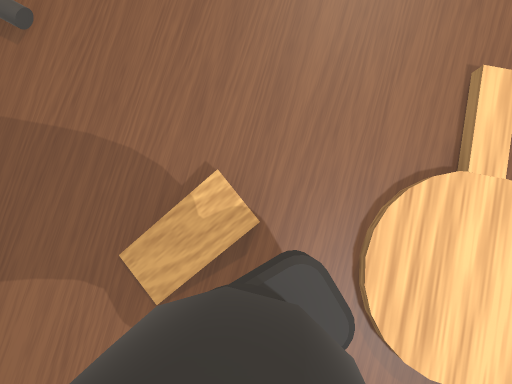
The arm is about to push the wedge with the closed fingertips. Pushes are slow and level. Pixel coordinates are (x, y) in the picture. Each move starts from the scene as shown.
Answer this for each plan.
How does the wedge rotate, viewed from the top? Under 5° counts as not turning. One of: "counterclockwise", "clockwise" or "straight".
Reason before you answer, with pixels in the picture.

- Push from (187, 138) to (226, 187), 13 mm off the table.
Center of mass: (201, 227)
Looking along the push, its line passes 32 mm left of the center of mass.
Pushing on the left turns it clockwise.
Answer: clockwise

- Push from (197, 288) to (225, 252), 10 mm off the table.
Center of mass: (201, 227)
Looking along the push, its line passes 24 mm right of the center of mass.
The fingertip meets that side 77° from head-on, so it slides along it, and the force ends up near the center of mass.
Answer: straight

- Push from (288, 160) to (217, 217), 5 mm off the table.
Center of mass: (201, 227)
Looking along the push, its line passes 1 mm left of the center of mass.
That leaves almost no lever to turn it.
Answer: straight
